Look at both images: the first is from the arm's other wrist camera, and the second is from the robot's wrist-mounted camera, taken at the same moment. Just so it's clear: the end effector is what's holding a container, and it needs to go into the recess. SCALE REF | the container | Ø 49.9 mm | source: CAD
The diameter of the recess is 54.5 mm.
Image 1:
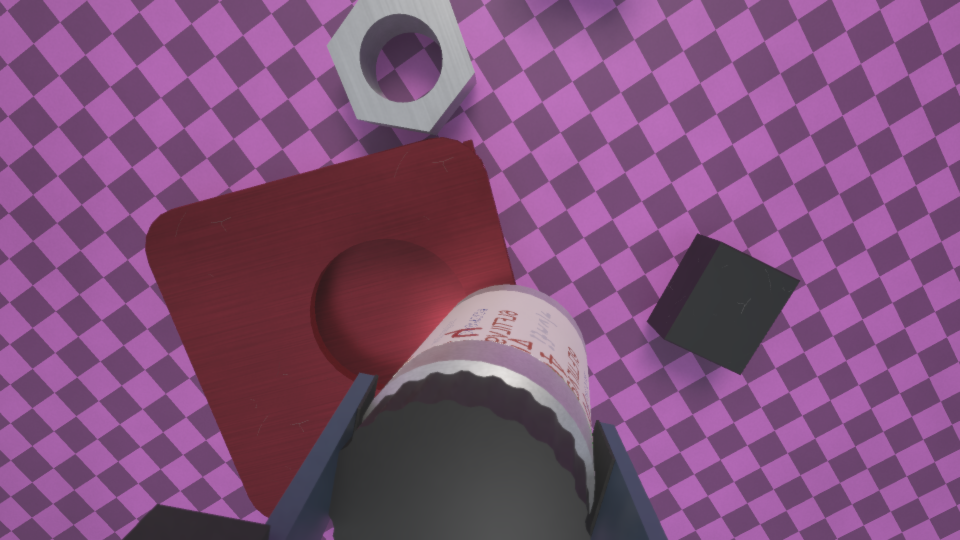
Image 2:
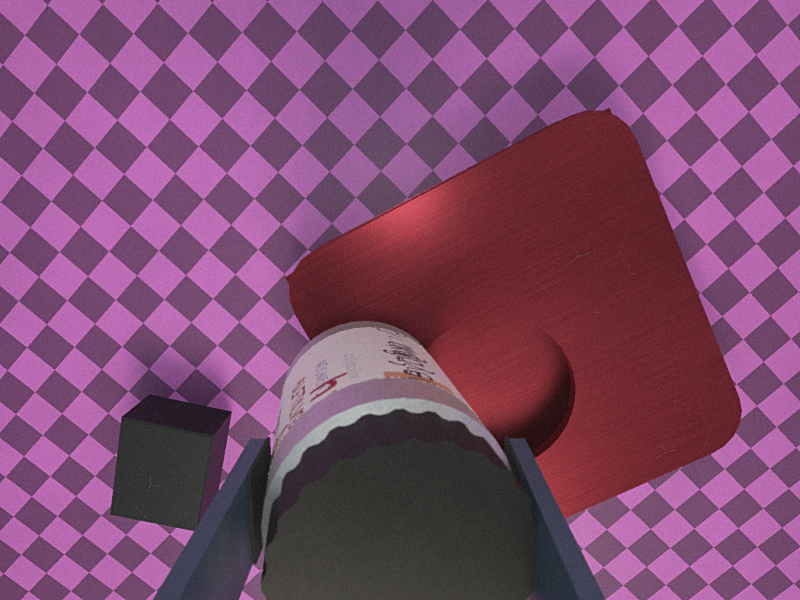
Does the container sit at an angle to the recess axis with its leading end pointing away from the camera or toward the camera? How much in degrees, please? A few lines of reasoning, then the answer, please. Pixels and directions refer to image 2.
Leading end at (362, 395)
50 mm back along its center line: (384, 480)
If it were straight, that would be at (345, 487)
The difference has a component of 0.0 px away from the camera
At about 4.08 px/mm, that's 0.0 / 4.08 = 0.0 mm
Its back end leans asin(0.0 / 50) = 0° that way
=> 0 degrees
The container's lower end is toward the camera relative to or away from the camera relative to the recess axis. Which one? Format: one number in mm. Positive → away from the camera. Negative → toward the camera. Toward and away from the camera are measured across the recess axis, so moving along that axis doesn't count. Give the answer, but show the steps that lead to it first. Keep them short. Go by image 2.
Image 2: leading end at (362, 395), recess at (492, 396)
Image 1: leading end at (510, 355), recess at (389, 317)
Let g be the gap along the axis, d the offset away from image 2's camera, and s the offset to the right in image 2
s ≈ -41.8 mm
In image 2 it looks -15.9 mm out along the axis: 0.43 g + 0.87 d + 0.26 s = -15.9
In image 1 it looks -10.4 mm out along the axis: 0.37 g - 0.81 d + 0.45 s = -10.4
Solving: g = 4.8 mm, d = -8.2 mm
=> -8.2
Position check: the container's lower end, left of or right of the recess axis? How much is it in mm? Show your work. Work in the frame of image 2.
Leading end at (362, 395), recess at (492, 396)
Gap along the axis ≈ 5.1 mm
Pushed straight in, it lands at (363, 389)
Its miss has a component of 127.2 px left
Scale that way ≈ 3.04 px/mm
Offset = 127.2 / 3.04 = 41.8 mm
=> left, 41.8 mm
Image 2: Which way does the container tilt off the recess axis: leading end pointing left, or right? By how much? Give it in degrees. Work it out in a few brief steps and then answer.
Leading end at (362, 395)
50 mm back along its center line: (384, 480)
If it were straight, that would be at (345, 487)
The difference has a component of 38.7 px right
At about 4.51 px/mm, that's 38.7 / 4.51 = 8.6 mm
Its back end leans asin(8.6 / 50) = 10° that way, so its leading end points left
=> left, 10 degrees
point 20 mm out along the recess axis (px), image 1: (375, 339)
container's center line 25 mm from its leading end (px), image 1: (499, 388)
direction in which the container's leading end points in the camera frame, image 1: [0.17, -0.20, 0.97]
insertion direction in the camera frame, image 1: [0.00, -0.21, 0.98]
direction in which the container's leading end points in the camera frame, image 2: [-0.17, -0.19, 0.97]
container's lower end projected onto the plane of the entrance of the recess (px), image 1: (510, 349)
